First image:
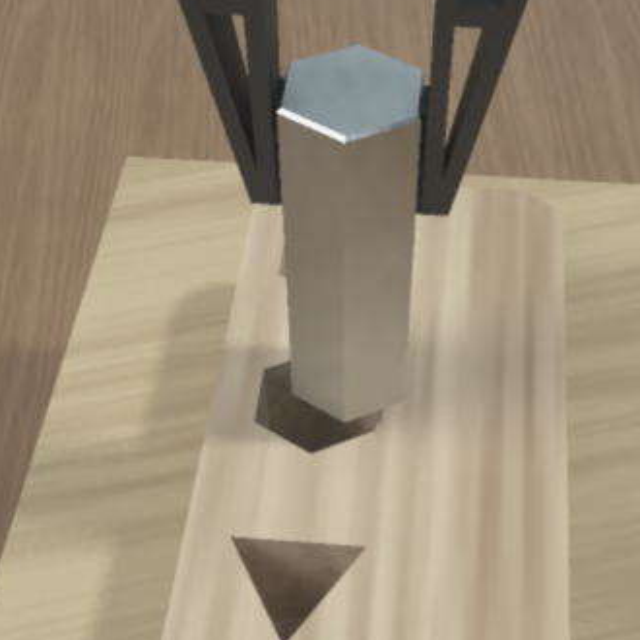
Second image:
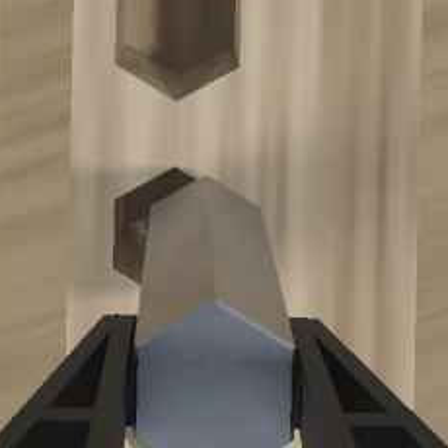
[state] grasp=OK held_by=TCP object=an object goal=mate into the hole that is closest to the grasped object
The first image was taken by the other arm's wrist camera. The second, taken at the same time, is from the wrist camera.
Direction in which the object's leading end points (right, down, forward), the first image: [0.00, 0.59, 0.80]
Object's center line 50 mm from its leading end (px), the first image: x=352, y=104
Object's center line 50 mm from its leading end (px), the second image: x=213, y=384
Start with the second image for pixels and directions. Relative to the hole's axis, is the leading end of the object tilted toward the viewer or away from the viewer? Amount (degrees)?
Away, 1°
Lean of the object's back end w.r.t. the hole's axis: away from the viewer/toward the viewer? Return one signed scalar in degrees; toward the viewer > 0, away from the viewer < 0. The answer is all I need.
1
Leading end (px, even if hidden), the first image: x=350, y=376
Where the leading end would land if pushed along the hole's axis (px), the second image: x=204, y=228
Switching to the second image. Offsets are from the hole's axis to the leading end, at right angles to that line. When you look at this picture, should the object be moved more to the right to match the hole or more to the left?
left
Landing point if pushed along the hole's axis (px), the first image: x=350, y=395
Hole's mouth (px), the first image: x=318, y=399
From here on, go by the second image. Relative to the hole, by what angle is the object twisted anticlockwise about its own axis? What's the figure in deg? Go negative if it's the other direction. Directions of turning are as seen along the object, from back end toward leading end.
0
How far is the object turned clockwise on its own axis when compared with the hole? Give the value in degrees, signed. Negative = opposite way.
0
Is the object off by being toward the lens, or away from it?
Toward the lens, 1 mm.
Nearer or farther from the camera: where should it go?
farther
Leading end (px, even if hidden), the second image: x=205, y=237
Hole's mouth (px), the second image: x=173, y=235
